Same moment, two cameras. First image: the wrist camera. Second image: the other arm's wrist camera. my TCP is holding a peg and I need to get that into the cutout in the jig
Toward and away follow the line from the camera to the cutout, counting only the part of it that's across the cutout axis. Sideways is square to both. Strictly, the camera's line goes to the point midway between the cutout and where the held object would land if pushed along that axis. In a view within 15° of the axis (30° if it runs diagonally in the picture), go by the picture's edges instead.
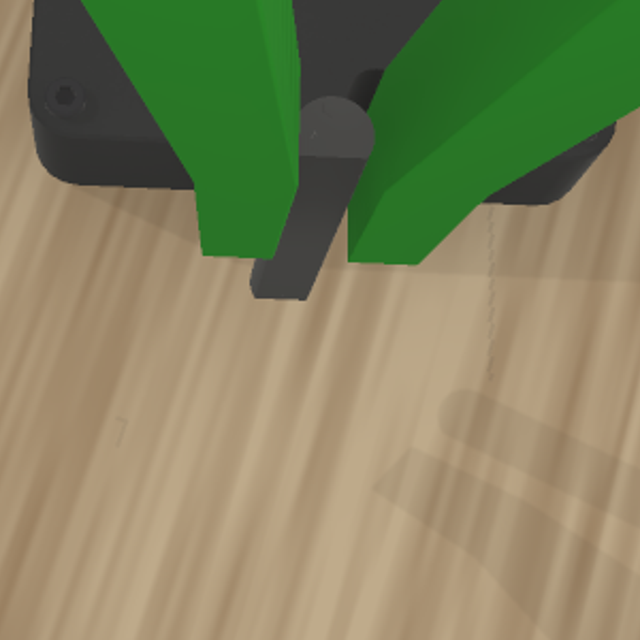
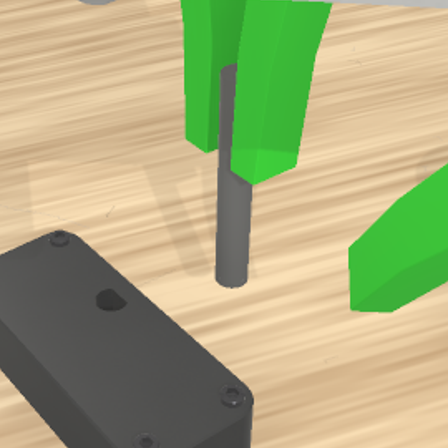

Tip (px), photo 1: (280, 282)
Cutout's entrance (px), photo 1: (377, 97)
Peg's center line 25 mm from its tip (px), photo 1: (299, 229)
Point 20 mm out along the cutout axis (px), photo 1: (400, 41)
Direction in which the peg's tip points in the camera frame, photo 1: [-0.04, 0.31, 0.95]
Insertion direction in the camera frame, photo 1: [-0.04, 0.31, 0.95]
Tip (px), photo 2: (231, 277)
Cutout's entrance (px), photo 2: (111, 299)
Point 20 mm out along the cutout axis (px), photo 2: (107, 238)
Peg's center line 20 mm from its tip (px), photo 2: (234, 215)
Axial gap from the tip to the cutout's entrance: 2 mm
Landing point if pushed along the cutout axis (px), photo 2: (231, 282)
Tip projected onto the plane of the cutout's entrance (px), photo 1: (279, 285)

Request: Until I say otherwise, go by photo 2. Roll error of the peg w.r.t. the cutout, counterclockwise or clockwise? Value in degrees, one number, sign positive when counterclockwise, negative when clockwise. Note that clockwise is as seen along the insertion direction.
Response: 0

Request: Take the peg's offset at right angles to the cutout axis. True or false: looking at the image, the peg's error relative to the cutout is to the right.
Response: True

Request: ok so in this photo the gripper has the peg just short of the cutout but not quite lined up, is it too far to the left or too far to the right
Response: too far to the right

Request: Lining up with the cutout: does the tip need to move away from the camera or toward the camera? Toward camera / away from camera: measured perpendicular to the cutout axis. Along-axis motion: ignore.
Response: Toward

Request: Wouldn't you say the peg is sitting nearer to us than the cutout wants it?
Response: No
